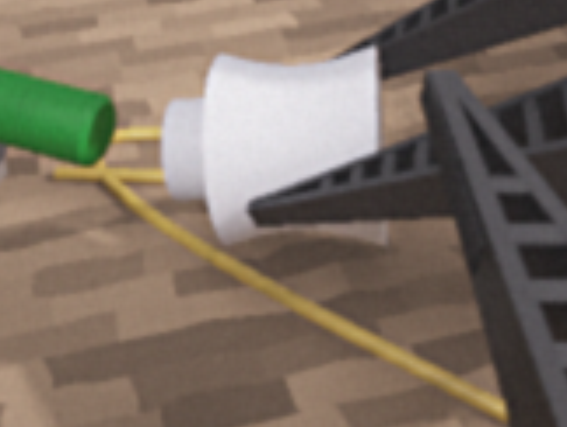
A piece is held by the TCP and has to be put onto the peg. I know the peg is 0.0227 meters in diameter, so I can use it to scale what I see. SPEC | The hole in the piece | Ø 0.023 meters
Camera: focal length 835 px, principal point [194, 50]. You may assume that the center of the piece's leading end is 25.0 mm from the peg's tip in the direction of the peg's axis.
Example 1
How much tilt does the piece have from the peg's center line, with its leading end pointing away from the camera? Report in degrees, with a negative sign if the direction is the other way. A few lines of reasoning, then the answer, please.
If it were straight, the piece would be seen about 71° from end-on
It's seen about 74° from end-on
Its back end leans 74 - 71 = 3° away from the camera, so its leading end points towards the camera
Answer: -3
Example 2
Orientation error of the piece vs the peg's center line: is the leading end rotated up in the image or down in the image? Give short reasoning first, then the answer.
Leading end at [176, 149]
50 mm back along its center line: [357, 145]
If it were straight, that would be at [352, 196]
The difference has a component of 51.2 px up in the image
At about 3.82 px/mm, that's 51.2 / 3.82 = 13.4 mm
Its back end leans asin(13.4 / 50) = 16° that way, so its leading end points down in the image
Answer: Down
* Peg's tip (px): [102, 132]
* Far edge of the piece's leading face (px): [189, 153]
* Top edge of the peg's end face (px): [111, 102]
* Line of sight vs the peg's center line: 66°
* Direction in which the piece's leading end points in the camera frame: [-0.97, 0.05, 0.25]
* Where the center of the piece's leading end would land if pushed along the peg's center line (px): [97, 128]
